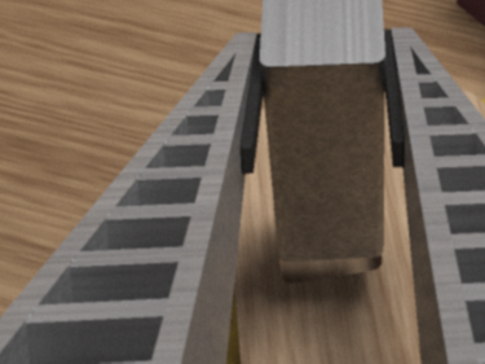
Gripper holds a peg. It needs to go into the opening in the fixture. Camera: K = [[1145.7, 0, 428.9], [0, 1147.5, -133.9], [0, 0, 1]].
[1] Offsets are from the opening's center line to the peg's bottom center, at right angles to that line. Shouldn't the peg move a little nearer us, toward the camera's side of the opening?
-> No

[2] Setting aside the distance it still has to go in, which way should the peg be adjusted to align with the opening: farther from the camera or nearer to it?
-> Farther

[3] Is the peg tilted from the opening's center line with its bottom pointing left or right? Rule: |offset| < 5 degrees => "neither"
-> neither

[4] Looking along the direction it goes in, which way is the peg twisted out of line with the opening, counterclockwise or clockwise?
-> It's twisted 8° clockwise out of line.

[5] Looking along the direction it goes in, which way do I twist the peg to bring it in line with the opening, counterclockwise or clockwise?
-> Twist it 8° counterclockwise.

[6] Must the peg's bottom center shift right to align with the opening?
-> no

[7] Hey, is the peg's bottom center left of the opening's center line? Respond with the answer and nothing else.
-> no
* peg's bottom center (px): (330, 213)
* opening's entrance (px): (326, 232)
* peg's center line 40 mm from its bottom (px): (324, 52)
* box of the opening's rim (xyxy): [272, 184, 384, 285]
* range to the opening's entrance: 21.5 cm

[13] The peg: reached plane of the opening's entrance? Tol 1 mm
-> no
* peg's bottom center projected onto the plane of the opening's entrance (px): (331, 257)
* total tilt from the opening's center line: 1 degree
